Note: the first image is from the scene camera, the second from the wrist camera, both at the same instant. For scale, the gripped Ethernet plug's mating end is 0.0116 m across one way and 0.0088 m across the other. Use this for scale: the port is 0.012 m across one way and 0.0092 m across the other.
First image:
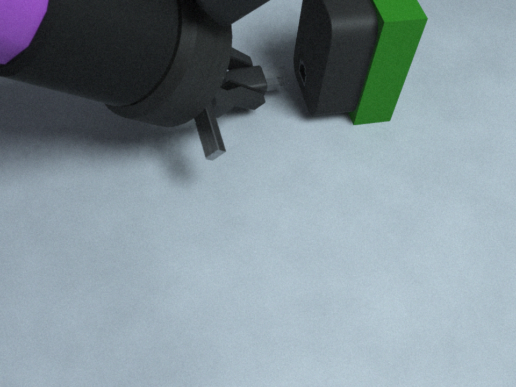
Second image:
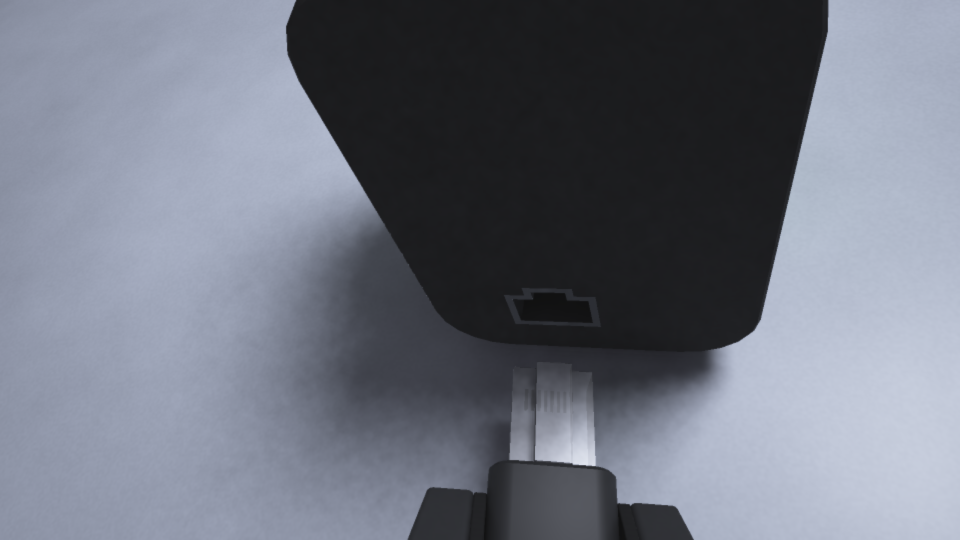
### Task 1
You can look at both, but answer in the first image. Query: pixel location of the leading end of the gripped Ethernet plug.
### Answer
(285, 77)
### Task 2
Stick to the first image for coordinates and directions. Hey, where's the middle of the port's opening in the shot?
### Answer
(302, 72)
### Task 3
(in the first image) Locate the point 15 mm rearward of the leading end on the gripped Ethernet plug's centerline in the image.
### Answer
(262, 80)
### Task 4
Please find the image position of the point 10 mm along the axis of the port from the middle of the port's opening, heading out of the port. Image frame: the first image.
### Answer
(286, 74)
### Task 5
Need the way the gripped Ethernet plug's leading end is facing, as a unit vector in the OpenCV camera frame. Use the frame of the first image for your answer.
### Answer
[0.94, -0.19, 0.28]
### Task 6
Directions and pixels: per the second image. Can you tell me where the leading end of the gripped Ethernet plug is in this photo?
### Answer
(551, 378)
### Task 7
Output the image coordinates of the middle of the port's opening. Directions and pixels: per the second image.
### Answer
(553, 310)
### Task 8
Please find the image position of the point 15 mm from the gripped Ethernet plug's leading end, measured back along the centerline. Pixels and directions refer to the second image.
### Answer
(550, 476)
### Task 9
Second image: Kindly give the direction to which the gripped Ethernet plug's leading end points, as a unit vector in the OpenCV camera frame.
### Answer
[0.08, -0.81, 0.59]
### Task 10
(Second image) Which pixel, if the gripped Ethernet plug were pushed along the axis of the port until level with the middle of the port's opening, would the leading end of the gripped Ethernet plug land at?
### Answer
(558, 315)
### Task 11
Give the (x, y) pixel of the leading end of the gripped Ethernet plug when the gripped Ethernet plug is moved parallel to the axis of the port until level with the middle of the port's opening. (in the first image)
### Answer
(302, 75)
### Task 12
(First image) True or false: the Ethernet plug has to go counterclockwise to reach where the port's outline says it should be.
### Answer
True.
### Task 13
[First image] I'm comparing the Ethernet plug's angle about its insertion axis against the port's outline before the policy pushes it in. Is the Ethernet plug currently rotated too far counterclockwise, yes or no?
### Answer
No.
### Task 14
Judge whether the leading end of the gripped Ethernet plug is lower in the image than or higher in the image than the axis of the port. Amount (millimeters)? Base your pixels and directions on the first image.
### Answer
1.5 mm lower
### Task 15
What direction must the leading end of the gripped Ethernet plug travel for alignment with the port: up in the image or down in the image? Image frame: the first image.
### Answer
Up
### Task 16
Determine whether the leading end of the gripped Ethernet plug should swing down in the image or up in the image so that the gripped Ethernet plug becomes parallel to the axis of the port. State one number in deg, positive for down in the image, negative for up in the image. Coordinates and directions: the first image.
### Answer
3
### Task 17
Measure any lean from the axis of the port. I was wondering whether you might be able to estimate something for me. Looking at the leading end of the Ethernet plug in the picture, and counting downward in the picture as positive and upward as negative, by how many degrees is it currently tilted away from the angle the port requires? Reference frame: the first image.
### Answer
-3°
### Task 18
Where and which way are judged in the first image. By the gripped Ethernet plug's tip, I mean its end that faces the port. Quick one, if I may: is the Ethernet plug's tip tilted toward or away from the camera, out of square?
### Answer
Away
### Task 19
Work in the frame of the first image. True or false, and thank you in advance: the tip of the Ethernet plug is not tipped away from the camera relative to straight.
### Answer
False
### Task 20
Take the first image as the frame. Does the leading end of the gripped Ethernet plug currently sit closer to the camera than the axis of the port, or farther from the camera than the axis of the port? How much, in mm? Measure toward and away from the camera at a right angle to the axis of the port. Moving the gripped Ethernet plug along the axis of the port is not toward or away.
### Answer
0.5 mm farther
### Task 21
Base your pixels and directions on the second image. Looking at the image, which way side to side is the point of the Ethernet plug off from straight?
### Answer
Left
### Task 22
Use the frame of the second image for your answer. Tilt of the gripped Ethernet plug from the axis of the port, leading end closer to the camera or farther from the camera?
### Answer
Farther
